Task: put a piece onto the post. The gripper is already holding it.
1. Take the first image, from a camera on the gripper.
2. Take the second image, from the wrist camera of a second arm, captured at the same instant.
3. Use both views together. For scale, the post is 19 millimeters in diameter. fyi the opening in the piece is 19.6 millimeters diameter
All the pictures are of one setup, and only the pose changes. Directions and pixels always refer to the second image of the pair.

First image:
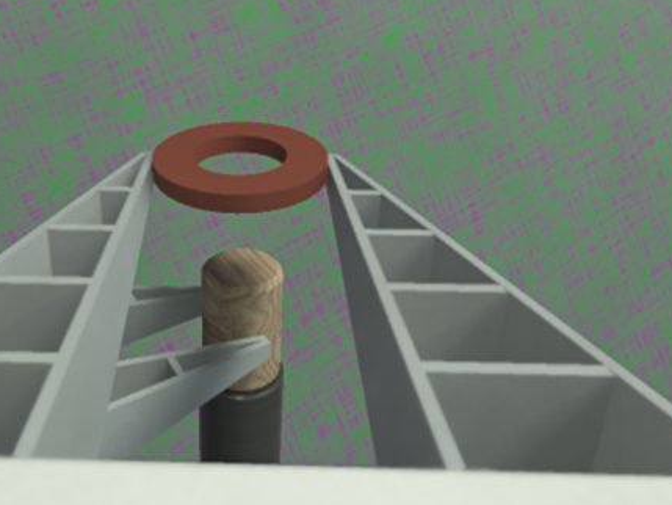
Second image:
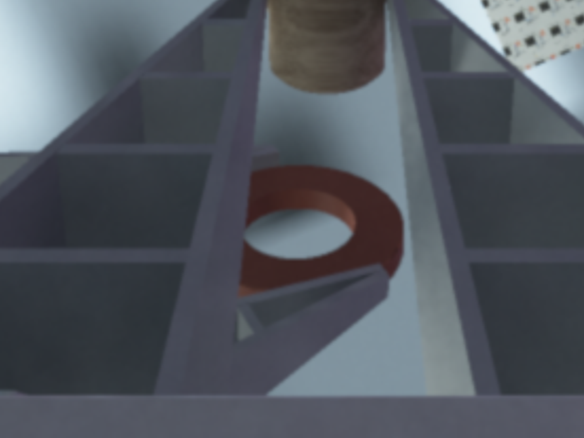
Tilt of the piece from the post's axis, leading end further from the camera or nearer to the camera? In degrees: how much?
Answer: Further, 1.2°
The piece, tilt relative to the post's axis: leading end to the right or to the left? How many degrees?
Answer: Right, 0.2°
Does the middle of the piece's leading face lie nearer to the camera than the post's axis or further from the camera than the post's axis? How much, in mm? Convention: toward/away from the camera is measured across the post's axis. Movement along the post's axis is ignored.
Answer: Nearer, 3.5 mm
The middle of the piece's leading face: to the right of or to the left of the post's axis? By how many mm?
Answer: Left, 5.1 mm

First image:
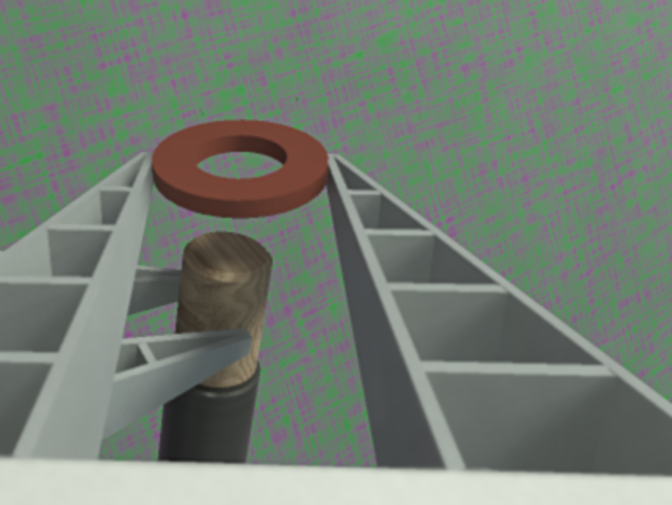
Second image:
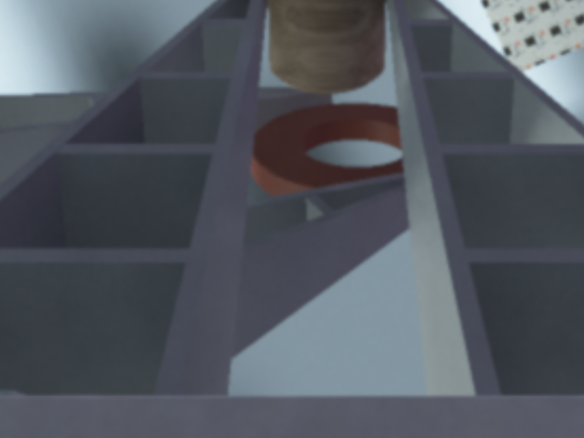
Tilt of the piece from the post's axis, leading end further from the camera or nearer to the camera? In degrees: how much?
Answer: Further, 7.7°
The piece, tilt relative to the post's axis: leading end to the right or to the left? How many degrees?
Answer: Left, 0.3°
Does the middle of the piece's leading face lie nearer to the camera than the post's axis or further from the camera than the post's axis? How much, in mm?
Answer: Further, 3.3 mm
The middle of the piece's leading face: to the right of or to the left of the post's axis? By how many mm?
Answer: Right, 4.8 mm

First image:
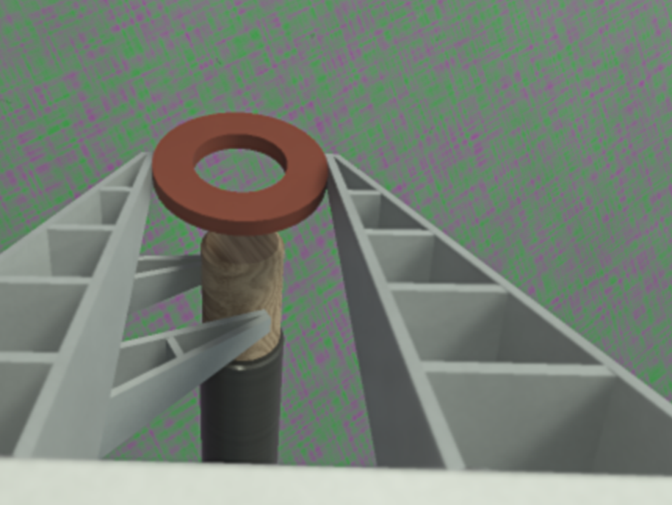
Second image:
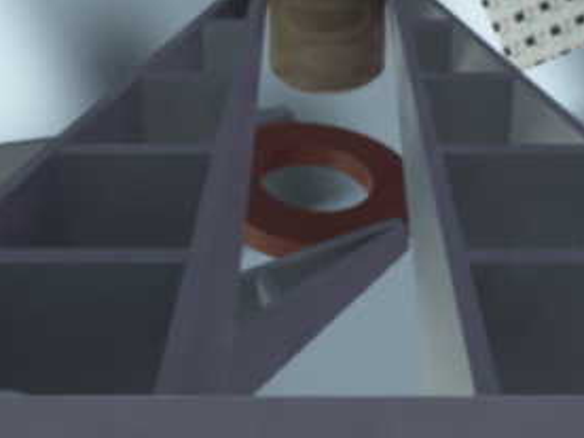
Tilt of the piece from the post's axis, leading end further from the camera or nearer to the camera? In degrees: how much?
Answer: Further, 1.1°
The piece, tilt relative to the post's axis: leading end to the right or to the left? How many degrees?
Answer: Right, 6.6°
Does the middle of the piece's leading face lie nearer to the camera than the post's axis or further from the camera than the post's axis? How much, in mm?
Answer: Nearer, 2.1 mm
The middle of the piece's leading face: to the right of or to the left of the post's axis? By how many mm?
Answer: Left, 2.0 mm
